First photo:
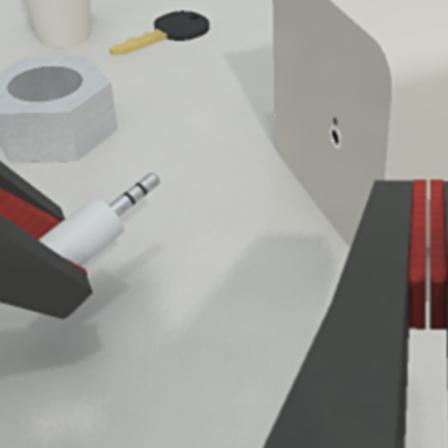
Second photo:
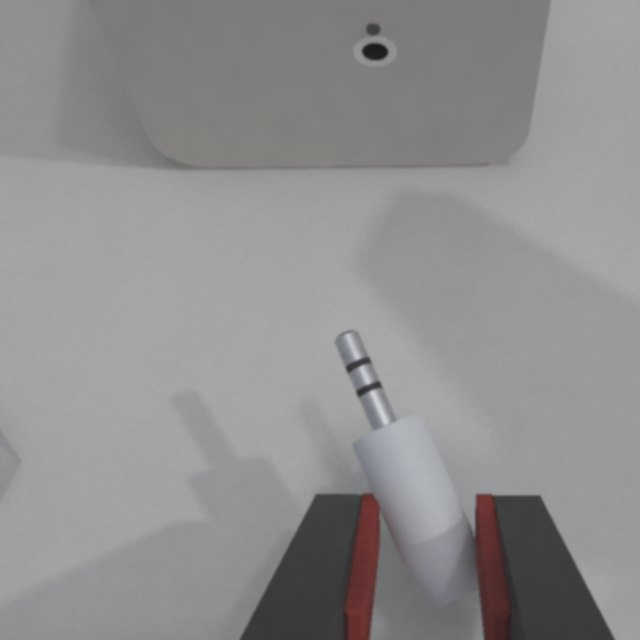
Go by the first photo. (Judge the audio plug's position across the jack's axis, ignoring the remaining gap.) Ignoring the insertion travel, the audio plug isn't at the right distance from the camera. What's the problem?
It's too far from the camera.
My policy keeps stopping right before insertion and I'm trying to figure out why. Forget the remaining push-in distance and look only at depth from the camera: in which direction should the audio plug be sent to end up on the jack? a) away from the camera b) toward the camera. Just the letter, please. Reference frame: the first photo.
b
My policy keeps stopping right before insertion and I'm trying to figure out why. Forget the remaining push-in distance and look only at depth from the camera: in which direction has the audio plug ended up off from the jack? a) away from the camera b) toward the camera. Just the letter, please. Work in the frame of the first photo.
a
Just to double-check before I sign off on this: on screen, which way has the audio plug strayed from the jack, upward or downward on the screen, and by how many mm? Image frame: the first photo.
Upward, 1.5 mm
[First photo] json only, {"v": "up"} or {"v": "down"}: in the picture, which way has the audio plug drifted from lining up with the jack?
{"v": "up"}
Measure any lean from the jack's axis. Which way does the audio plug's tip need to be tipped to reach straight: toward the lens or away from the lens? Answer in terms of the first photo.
Toward the lens, by 13.1°.
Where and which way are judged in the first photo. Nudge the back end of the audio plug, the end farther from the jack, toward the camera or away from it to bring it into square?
Away from it
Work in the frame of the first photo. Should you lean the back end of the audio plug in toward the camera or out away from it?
away
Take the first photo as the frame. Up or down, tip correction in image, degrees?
Down 23.2°
